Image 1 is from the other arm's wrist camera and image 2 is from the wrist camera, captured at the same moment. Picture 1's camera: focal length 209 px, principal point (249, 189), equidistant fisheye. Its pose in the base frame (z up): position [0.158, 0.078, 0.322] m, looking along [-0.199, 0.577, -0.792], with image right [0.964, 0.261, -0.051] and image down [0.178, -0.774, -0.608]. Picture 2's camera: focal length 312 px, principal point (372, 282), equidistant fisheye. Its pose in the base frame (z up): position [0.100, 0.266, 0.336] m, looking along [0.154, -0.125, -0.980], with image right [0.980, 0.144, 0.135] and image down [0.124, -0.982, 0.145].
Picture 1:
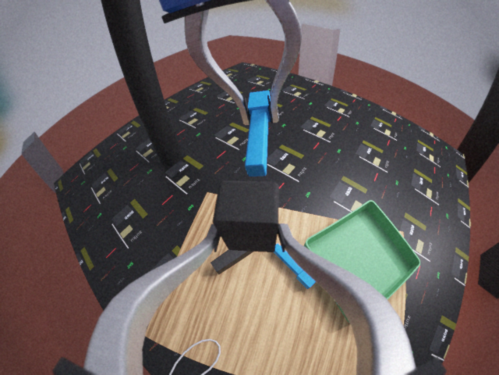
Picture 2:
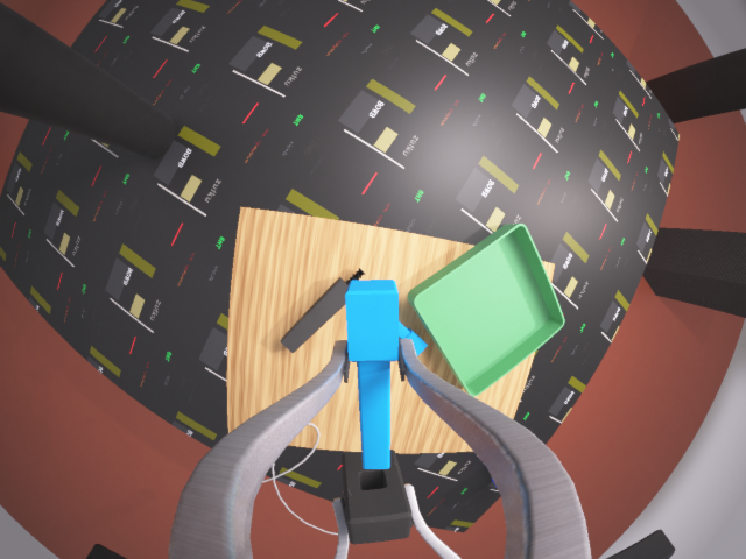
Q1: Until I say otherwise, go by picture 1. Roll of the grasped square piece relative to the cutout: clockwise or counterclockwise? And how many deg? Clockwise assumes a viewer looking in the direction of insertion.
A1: clockwise, 8°
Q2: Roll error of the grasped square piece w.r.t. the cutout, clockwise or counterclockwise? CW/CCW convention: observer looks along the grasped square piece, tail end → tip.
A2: clockwise
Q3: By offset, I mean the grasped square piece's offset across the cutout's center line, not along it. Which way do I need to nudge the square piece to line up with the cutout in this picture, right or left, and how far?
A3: Left, 1.0 mm
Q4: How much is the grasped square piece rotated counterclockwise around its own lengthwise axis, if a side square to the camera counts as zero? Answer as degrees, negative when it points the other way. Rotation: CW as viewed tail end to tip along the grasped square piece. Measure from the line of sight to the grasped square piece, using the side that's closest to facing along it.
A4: -13
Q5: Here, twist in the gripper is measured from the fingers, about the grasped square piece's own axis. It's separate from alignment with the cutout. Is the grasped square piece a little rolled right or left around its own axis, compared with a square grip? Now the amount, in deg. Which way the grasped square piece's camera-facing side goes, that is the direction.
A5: left, 1°
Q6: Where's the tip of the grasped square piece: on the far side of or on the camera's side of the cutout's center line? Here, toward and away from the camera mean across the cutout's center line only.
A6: camera's side
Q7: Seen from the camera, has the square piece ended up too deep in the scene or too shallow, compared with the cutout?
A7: Too shallow
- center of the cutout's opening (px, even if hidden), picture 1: (251, 203)
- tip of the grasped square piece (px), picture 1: (255, 171)
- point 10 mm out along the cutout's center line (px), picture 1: (252, 190)
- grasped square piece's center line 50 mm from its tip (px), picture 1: (259, 122)
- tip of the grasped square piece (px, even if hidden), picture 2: (376, 460)
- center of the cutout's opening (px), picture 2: (372, 479)
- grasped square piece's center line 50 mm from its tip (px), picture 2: (374, 373)
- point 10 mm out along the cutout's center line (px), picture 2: (372, 467)
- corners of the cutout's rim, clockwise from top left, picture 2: (358, 471), (383, 469), (387, 487), (361, 490)
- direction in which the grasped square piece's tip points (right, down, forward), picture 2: [0.02, 0.97, 0.24]
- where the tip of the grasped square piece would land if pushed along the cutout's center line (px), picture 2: (377, 487)
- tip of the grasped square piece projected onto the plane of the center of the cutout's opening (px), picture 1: (253, 199)
